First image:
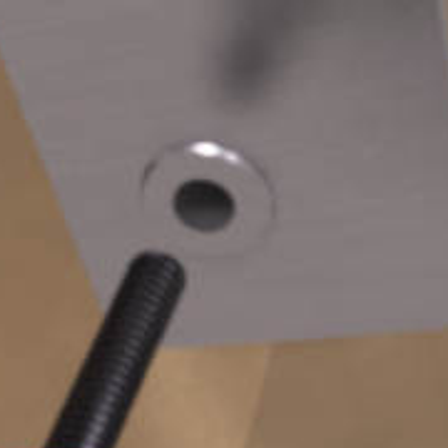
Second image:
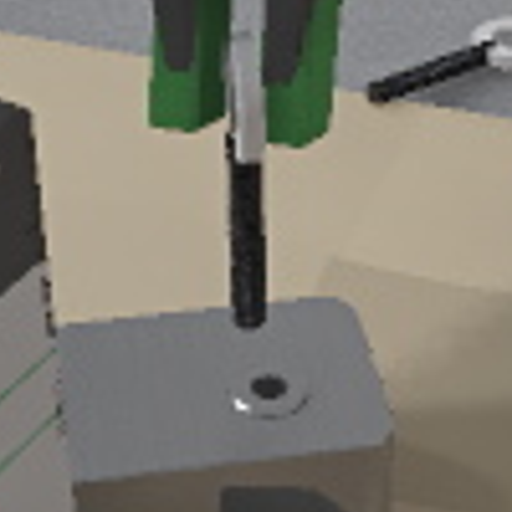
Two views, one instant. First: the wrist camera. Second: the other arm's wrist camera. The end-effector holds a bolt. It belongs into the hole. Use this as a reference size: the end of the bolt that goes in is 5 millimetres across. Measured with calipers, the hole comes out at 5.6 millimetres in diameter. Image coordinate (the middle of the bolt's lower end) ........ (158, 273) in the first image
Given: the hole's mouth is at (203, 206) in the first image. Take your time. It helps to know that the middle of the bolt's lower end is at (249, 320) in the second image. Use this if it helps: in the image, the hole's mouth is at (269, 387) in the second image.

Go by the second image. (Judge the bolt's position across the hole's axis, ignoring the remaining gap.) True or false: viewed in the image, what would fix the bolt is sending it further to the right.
True

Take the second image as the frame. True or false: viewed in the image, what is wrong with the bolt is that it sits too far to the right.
False
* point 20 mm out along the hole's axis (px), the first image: (138, 363)

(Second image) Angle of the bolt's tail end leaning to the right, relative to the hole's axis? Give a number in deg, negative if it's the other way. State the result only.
0
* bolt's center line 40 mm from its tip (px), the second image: (242, 71)

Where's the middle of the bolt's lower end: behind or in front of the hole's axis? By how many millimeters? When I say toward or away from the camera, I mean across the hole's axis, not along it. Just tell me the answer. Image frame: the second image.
in front, 0.2 mm
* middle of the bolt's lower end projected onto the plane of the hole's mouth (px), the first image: (198, 179)
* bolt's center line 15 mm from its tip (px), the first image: (100, 400)
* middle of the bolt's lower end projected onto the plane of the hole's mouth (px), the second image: (250, 388)

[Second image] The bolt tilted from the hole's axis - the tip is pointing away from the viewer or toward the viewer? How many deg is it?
away, 1°

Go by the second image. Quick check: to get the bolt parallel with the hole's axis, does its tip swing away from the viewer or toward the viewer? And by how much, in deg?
toward, 1°

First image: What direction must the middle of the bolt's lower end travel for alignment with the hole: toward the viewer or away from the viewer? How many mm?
away, 2.3 mm

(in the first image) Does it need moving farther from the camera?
Yes.
